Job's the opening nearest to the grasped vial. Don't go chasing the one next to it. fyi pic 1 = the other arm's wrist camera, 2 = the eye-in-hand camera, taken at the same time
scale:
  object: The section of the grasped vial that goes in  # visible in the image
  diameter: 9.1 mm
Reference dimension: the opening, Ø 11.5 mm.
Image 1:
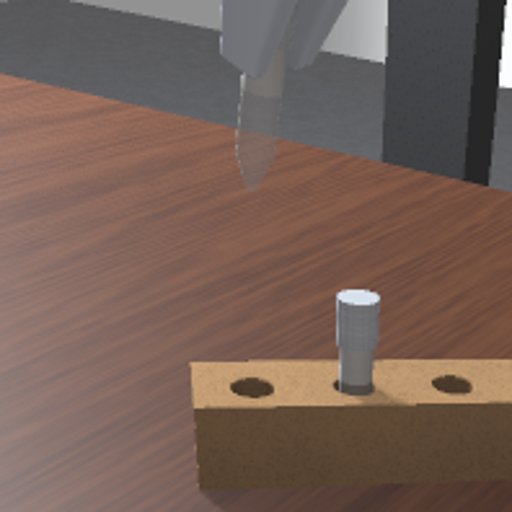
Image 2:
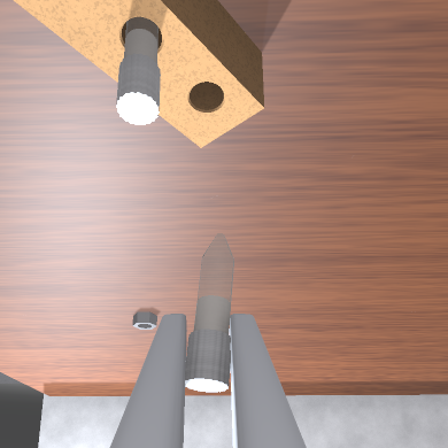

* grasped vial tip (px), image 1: (251, 190)
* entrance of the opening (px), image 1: (253, 387)
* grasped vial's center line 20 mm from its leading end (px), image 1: (260, 100)
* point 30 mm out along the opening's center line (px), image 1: (250, 278)
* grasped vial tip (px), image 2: (220, 235)
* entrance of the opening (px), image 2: (206, 97)
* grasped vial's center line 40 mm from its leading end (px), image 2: (207, 367)
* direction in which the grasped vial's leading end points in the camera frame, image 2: [0.09, -0.92, 0.38]
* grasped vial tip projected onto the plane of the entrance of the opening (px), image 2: (219, 87)
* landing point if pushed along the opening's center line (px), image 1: (256, 396)
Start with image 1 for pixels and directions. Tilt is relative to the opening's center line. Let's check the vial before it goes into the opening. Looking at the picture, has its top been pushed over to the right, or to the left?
Right
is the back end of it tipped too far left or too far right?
right
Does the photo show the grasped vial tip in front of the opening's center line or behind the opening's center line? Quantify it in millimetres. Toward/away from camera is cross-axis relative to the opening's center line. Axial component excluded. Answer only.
in front, 6 mm
